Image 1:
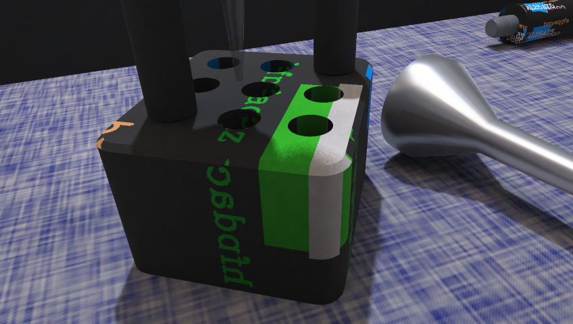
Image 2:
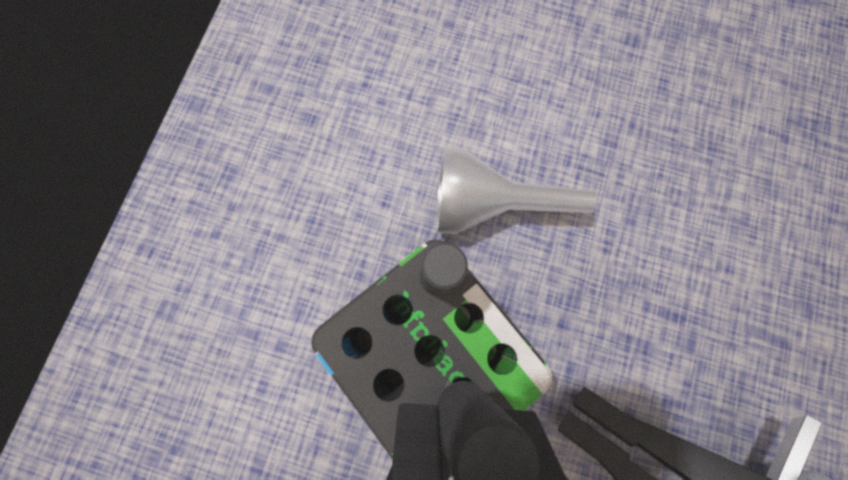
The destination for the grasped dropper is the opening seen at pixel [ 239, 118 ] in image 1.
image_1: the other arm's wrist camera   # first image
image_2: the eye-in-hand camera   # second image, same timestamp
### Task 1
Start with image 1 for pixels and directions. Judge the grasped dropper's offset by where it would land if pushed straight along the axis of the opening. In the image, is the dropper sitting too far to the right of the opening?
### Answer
Yes

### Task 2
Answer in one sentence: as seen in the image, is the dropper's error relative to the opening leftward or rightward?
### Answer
Its error is rightward.

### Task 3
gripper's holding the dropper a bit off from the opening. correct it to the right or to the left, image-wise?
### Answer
to the left

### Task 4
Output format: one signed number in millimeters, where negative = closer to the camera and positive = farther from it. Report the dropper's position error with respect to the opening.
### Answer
8.4
